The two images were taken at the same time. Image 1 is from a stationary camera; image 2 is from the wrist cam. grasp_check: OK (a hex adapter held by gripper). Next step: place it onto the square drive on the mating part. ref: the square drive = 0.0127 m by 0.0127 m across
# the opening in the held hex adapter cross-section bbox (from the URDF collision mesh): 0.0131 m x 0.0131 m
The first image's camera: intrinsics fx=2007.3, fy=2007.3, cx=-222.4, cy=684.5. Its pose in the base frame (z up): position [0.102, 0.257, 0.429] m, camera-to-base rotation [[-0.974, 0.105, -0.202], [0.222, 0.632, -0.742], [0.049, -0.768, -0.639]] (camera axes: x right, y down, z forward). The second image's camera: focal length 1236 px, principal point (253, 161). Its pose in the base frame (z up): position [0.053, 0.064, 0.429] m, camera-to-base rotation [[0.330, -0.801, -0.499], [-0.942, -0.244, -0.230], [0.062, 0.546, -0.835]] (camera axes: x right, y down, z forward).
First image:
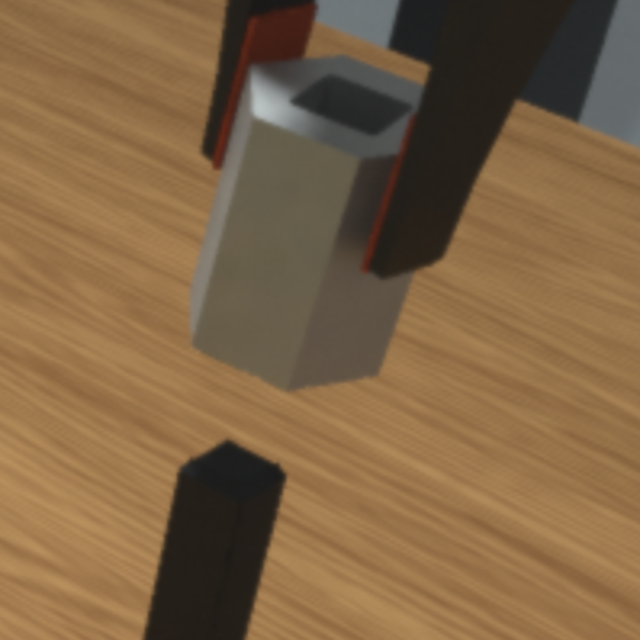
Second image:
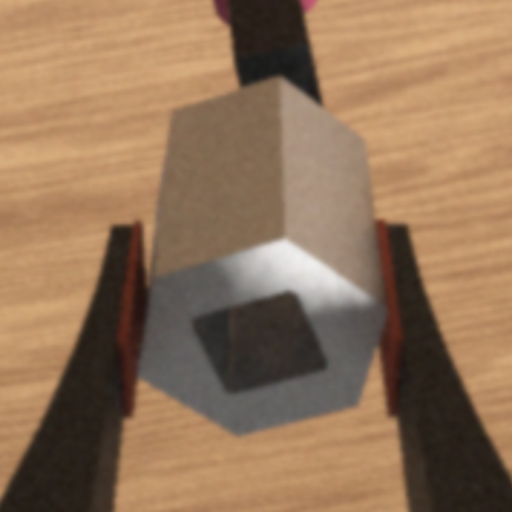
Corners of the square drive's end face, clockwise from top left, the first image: (188, 458), (228, 435), (282, 463), (242, 487)
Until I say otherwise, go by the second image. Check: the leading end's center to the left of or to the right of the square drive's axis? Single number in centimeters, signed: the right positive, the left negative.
-0.47
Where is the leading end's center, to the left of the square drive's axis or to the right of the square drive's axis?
Left
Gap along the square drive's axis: 2.58 cm
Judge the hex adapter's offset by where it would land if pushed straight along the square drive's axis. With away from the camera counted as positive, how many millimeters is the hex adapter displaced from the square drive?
-2.9 mm
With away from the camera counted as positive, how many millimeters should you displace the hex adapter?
2.9 mm
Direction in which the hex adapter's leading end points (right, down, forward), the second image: [0.00, -0.56, 0.83]
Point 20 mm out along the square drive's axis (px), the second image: (291, 159)
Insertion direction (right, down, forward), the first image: [-0.05, 0.77, 0.64]
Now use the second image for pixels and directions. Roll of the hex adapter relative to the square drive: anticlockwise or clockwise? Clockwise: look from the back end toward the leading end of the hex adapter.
Anticlockwise
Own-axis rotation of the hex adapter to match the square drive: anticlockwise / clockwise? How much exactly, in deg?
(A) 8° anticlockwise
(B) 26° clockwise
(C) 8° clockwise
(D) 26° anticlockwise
C
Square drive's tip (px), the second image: (280, 91)
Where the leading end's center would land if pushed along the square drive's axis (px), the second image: (248, 79)
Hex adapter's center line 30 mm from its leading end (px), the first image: (338, 147)
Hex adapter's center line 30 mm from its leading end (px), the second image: (260, 308)
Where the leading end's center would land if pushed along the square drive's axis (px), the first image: (246, 481)
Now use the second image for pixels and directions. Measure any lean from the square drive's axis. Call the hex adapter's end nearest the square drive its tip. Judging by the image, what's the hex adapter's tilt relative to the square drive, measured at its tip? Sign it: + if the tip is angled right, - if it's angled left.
4°
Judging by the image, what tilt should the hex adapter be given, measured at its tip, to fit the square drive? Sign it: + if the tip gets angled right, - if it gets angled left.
-4°
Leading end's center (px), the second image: (259, 169)
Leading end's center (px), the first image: (281, 334)
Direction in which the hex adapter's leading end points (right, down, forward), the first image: [-0.09, 0.73, 0.67]
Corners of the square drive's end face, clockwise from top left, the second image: (241, 70), (306, 56), (317, 111), (254, 125)
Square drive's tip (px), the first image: (235, 461)
